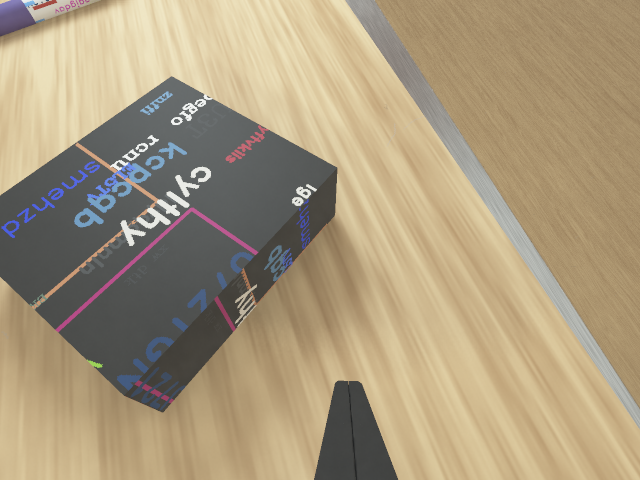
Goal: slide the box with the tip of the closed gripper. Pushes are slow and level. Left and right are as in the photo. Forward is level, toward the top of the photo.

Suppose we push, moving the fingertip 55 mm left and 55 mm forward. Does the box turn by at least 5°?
No
